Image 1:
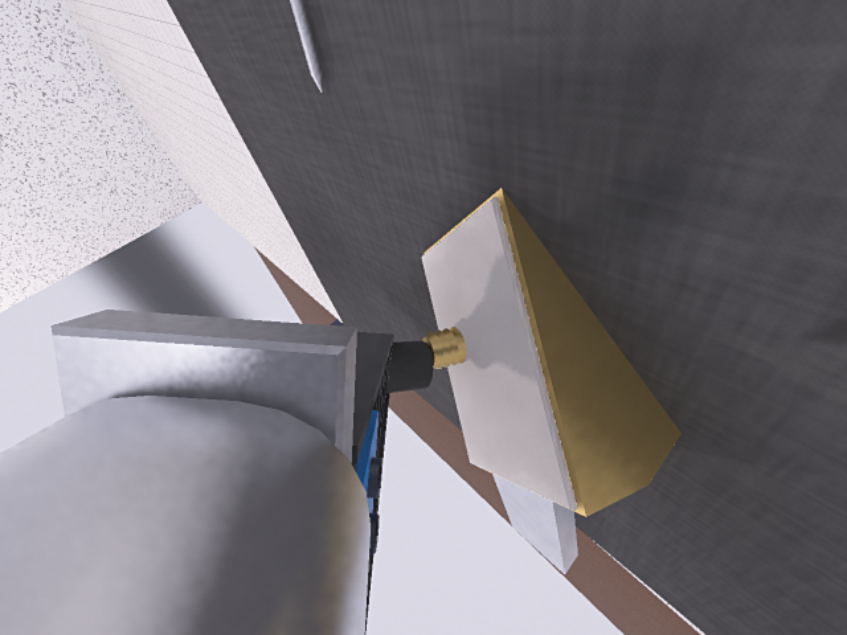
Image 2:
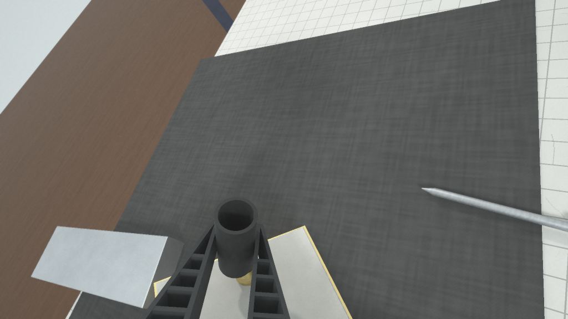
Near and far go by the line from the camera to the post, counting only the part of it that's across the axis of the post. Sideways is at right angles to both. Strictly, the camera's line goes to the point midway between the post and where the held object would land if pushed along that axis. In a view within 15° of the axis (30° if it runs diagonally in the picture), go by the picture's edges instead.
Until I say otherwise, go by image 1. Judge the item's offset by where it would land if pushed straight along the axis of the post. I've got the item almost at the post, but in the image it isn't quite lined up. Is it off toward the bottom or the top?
bottom
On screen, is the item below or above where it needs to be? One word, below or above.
below
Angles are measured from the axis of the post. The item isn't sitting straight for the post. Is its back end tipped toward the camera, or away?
Toward
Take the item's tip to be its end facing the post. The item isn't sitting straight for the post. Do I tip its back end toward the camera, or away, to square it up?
Away
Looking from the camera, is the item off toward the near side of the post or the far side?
Far side
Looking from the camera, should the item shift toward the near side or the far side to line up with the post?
Near side
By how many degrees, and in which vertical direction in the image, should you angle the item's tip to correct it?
8° up
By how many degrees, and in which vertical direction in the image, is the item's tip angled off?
8° down
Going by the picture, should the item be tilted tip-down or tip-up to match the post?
tip-up
